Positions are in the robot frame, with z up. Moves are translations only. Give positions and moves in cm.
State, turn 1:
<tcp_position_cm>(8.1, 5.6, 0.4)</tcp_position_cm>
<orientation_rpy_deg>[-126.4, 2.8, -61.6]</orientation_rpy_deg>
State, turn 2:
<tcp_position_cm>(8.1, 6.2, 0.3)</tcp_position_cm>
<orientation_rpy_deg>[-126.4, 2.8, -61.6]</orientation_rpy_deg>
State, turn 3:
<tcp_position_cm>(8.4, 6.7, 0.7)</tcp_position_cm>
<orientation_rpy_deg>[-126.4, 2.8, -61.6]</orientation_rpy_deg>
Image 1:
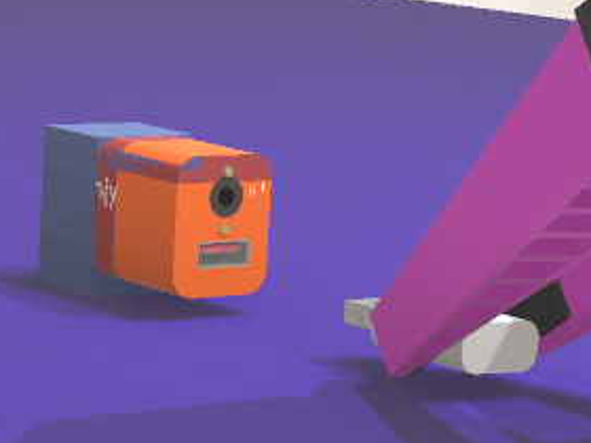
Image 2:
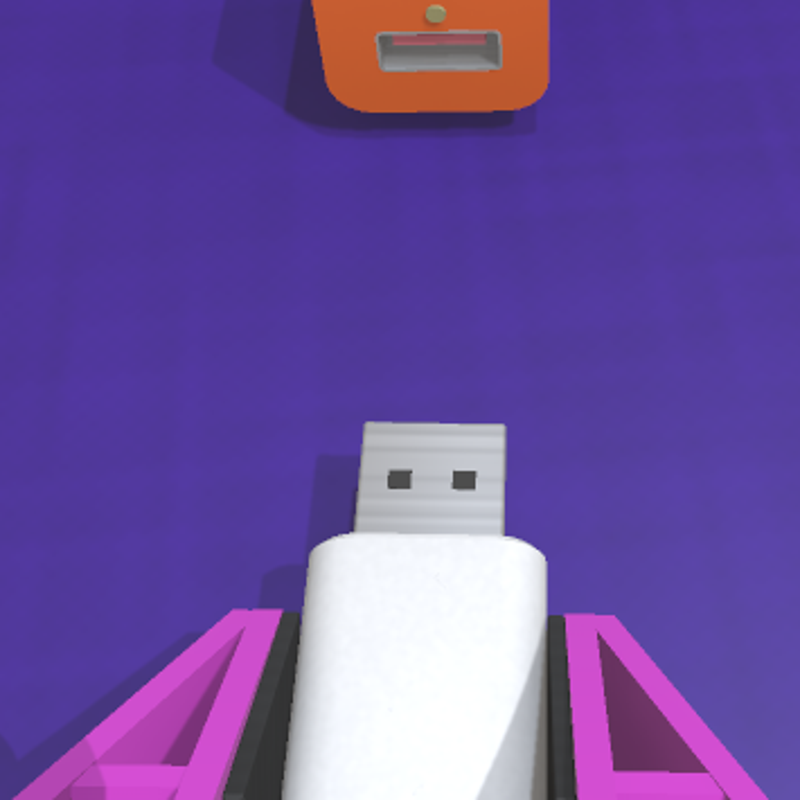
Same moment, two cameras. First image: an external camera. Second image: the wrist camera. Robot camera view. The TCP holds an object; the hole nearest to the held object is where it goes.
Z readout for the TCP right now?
0.7
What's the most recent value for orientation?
[-126.4, 2.8, -61.6]
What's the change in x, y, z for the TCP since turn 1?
(0.3, 1.1, 0.3)
